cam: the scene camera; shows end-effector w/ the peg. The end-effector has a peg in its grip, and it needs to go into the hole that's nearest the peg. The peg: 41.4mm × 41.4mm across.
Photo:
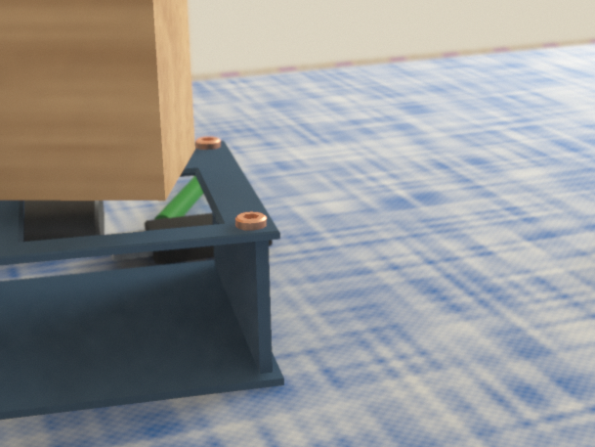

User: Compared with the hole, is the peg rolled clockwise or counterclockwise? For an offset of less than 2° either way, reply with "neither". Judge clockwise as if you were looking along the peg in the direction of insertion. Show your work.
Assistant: Across its leading end, its midline runs from (8, 172) to (181, 172)
Matched to the hole, that would run from (4, 179) to (182, 165)
So it's rolled about 17° clockwise
Answer: clockwise
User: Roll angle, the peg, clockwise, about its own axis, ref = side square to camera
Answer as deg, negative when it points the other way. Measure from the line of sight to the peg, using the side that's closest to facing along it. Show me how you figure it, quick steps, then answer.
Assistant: Across its leading end, its midline runs from (8, 172) to (181, 172)
Square to the camera, that would run from (4, 179) to (182, 166)
So it's rolled about 15° clockwise
Answer: 15
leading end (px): (94, 172)
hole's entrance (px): (116, 201)
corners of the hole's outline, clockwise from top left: (23, 182), (194, 168), (220, 222), (22, 240)
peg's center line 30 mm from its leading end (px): (84, 46)
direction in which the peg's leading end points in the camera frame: [0.01, 0.94, 0.34]
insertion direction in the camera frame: [0.01, 0.94, 0.34]
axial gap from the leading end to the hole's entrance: 7.0 mm
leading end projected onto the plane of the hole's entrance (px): (97, 200)
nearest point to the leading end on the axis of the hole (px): (114, 173)
